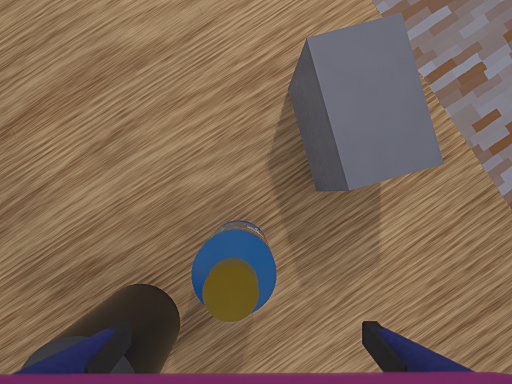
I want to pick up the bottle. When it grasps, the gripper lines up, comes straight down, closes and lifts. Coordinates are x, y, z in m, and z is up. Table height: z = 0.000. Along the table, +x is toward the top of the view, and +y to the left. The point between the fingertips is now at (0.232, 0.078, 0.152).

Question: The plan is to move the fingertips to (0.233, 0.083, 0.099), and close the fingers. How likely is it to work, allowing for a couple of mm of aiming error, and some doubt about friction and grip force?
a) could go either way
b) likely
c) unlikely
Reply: b
